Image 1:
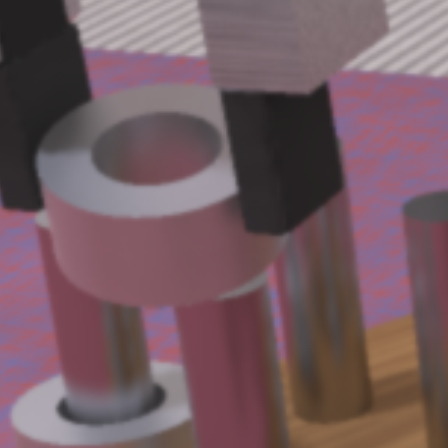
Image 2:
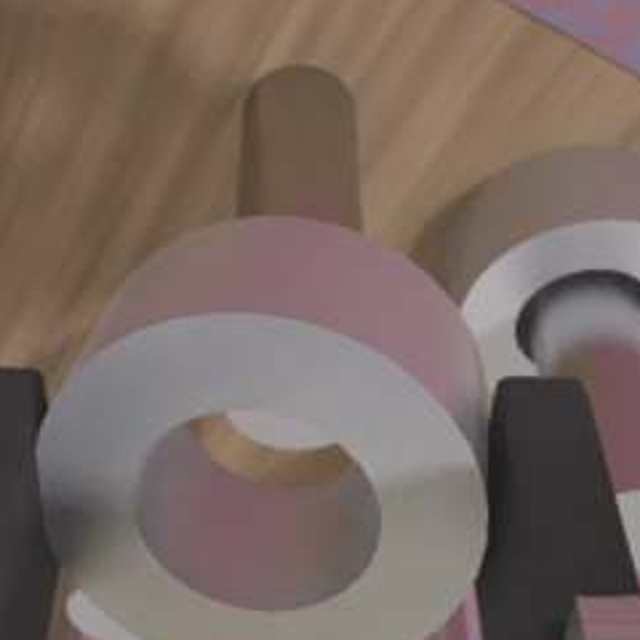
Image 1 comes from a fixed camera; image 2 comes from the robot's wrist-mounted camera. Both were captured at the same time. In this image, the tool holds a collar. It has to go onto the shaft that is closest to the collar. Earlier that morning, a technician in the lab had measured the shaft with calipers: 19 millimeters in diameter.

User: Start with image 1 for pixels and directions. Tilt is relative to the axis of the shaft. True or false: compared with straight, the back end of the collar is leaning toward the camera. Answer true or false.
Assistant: true
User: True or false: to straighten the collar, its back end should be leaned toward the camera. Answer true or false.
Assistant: false
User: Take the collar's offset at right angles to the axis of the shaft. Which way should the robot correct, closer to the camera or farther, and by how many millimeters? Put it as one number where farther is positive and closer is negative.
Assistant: +14 mm
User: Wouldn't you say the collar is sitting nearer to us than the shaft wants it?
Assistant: Yes
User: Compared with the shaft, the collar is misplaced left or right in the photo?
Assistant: Left
